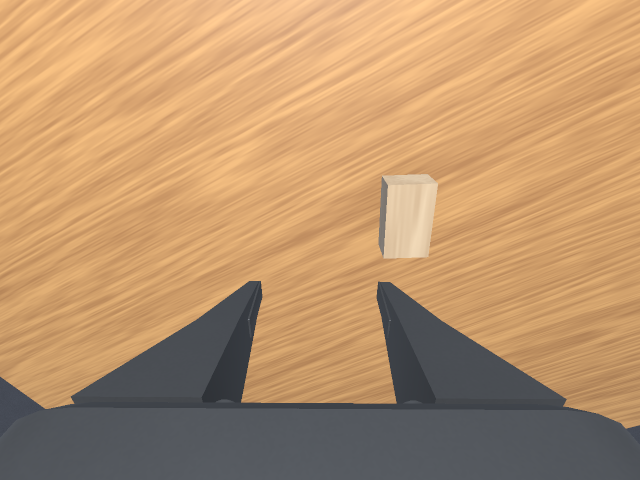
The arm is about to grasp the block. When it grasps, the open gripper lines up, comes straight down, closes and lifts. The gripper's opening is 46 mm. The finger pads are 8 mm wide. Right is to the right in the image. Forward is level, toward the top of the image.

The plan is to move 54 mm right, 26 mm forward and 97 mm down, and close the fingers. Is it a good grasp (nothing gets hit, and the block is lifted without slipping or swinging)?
No.

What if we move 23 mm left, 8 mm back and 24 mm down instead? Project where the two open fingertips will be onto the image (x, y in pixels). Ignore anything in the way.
[223, 272] and [319, 272]

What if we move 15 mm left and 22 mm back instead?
[230, 331] and [336, 331]

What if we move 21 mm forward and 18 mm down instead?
[264, 222] and [374, 223]

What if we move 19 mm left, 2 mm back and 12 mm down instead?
[223, 276] and [328, 277]
